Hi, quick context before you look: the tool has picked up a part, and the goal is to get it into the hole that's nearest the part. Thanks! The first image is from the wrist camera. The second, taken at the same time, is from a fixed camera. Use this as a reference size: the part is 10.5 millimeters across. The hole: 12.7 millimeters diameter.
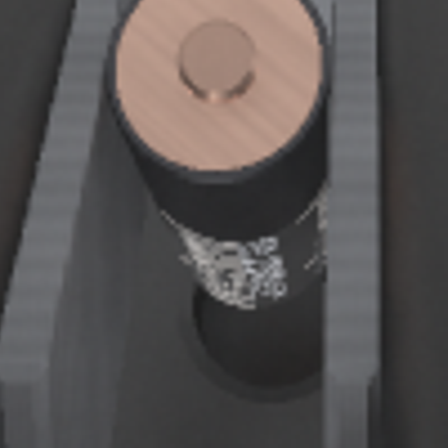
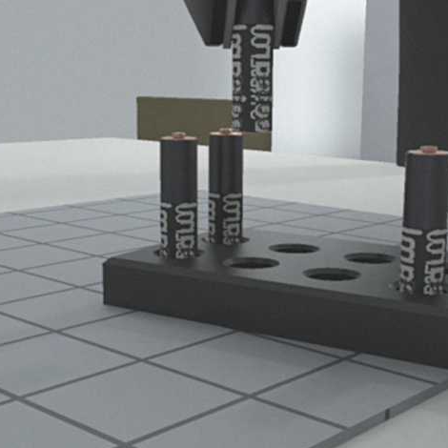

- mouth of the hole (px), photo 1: x=272, y=299
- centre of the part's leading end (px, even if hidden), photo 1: x=256, y=221
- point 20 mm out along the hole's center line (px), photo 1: x=261, y=262
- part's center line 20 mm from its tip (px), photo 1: x=242, y=162
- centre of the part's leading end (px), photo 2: x=252, y=131
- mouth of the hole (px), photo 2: x=251, y=262
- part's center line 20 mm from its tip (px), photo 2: x=252, y=52
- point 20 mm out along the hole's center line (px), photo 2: x=252, y=188
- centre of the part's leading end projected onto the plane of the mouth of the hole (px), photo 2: x=250, y=263
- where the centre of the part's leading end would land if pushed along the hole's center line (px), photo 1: x=276, y=293
